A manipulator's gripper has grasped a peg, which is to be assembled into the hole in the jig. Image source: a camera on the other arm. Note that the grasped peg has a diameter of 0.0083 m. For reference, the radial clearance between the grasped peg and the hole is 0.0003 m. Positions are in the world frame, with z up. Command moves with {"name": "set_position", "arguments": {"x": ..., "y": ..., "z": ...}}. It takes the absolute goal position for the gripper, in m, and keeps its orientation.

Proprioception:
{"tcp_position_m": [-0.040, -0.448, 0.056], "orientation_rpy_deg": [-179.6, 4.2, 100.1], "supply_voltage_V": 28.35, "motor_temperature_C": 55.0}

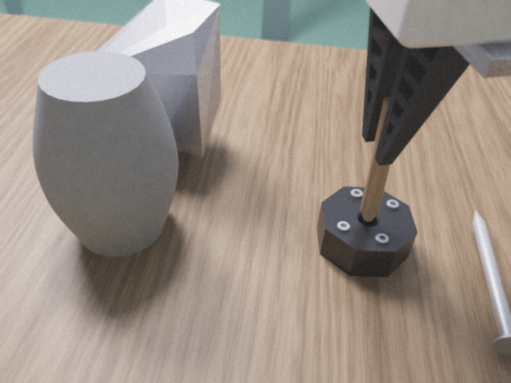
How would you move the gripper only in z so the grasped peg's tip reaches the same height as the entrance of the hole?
{"name": "set_position", "arguments": {"x": -0.040, "y": -0.448, "z": 0.053}}

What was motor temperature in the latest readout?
55.0 C

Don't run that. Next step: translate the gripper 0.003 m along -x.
{"name": "set_position", "arguments": {"x": -0.043, "y": -0.448, "z": 0.056}}
